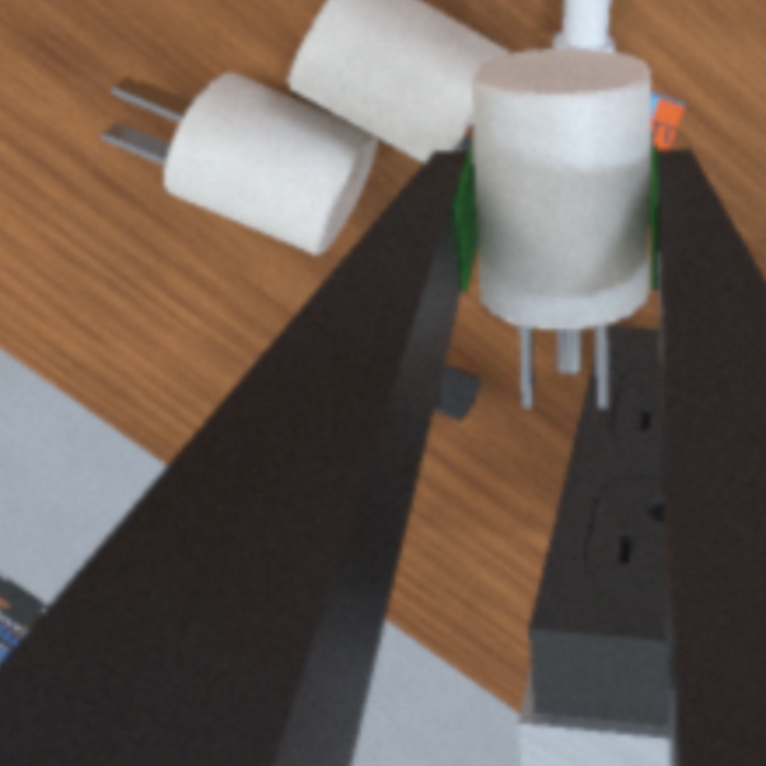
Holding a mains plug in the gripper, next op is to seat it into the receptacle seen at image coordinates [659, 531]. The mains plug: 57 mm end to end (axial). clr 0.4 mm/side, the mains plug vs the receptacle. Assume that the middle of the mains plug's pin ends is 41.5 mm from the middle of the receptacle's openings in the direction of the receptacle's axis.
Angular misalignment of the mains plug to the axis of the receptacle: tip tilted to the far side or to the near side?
Near side

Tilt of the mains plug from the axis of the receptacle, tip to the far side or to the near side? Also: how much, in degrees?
Near side, 9 degrees

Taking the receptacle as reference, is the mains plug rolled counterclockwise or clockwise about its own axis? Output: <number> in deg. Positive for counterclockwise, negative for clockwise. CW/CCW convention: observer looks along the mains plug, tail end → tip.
6

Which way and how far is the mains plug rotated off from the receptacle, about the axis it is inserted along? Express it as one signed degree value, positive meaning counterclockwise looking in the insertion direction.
+6°

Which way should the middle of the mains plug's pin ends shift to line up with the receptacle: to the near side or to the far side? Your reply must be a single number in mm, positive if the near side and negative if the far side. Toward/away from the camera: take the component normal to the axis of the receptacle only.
-6.9

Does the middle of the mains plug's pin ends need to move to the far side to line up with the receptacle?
Yes
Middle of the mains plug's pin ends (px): (567, 385)
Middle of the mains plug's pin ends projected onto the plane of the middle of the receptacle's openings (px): (574, 559)
